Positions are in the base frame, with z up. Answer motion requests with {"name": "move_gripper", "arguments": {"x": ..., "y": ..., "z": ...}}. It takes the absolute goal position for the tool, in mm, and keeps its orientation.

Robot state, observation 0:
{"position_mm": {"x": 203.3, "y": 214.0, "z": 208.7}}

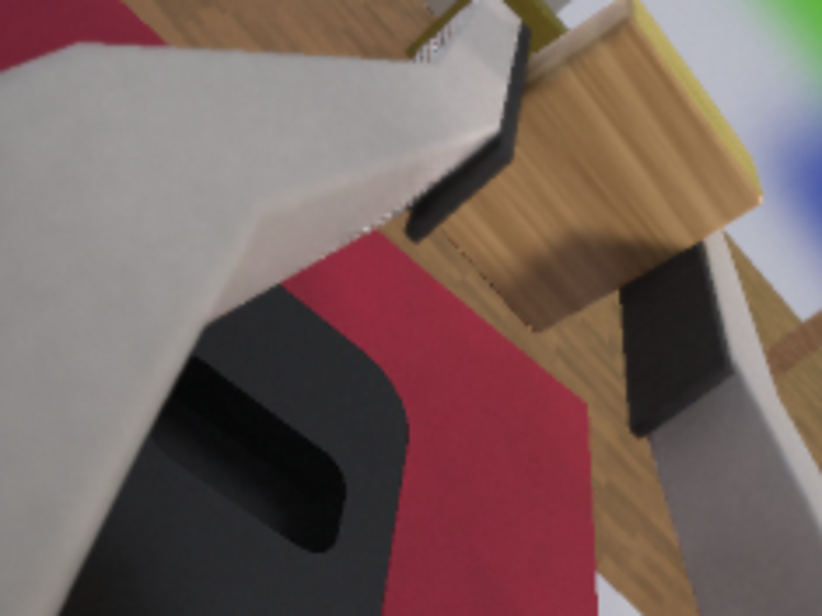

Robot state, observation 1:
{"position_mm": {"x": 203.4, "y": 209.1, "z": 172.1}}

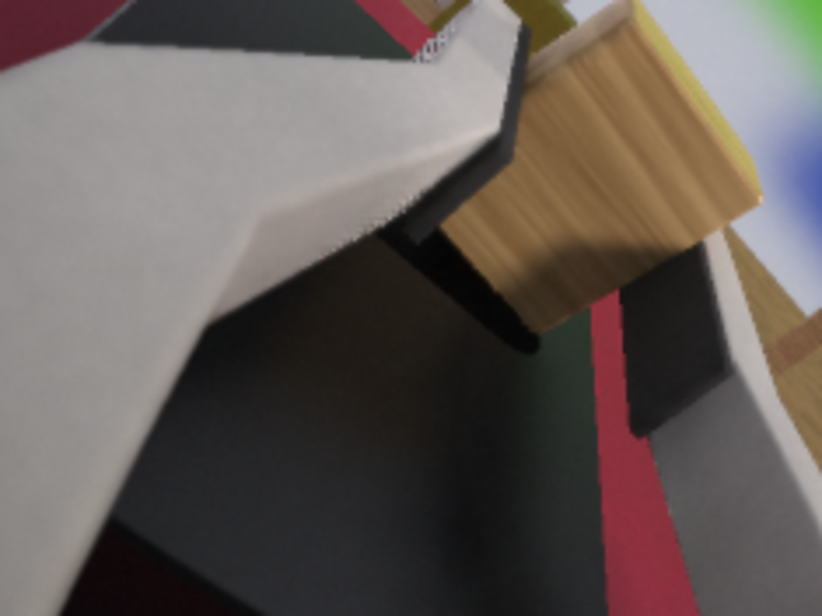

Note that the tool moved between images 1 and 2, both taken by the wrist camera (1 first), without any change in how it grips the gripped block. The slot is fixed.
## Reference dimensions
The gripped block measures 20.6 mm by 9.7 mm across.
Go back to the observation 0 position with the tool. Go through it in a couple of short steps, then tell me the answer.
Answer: Now at {"x": 203.4, "y": 209.1, "z": 172.1}
Move by {"x": -0.1, "y": 4.9, "z": 36.6}
x: 203.4 - 0.1 = 203.3
y: 209.1 + 4.9 = 214.0
z: 172.1 + 36.6 = 208.7
Final answer: {"name": "move_gripper", "arguments": {"x": 203.3, "y": 214.0, "z": 208.7}}
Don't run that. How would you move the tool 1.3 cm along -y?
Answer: {"name": "move_gripper", "arguments": {"x": 203.4, "y": 196.1, "z": 172.1}}
